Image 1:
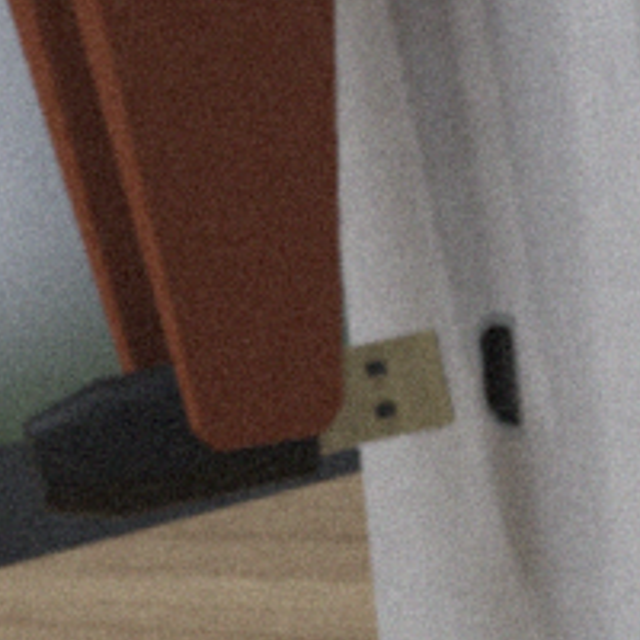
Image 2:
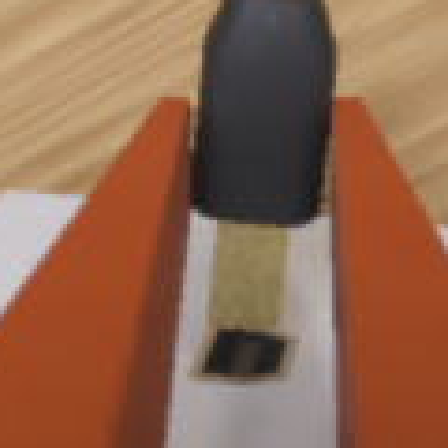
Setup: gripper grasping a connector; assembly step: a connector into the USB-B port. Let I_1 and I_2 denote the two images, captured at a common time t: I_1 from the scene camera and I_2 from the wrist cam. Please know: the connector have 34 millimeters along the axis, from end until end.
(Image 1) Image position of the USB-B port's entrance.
(499, 373)

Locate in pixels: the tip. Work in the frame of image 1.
(436, 379)

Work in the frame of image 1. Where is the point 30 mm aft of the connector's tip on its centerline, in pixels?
(88, 454)

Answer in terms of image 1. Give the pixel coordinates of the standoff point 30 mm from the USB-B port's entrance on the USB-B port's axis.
(158, 420)

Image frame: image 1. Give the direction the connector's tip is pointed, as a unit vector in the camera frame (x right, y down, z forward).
[0.95, -0.17, 0.26]

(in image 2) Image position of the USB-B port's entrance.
(246, 353)

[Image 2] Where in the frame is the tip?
(244, 307)

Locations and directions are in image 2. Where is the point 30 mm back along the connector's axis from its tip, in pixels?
(272, 31)

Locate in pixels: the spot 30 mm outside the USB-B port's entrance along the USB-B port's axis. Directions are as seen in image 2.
(241, 91)

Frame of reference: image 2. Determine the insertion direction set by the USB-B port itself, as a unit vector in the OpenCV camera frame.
[0.00, 0.93, 0.37]

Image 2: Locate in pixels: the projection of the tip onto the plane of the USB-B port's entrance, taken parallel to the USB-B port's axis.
(245, 355)

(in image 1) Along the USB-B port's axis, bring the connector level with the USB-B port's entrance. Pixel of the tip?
(499, 371)

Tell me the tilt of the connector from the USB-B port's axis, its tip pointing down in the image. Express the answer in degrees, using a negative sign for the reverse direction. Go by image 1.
-4

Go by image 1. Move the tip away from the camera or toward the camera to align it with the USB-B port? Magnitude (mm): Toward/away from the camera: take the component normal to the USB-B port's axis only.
Away, 0.1 mm

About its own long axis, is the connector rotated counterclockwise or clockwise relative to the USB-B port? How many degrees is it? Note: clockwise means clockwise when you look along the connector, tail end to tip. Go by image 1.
Counterclockwise, 10°

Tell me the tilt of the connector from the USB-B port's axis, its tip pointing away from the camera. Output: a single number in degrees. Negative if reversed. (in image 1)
-6
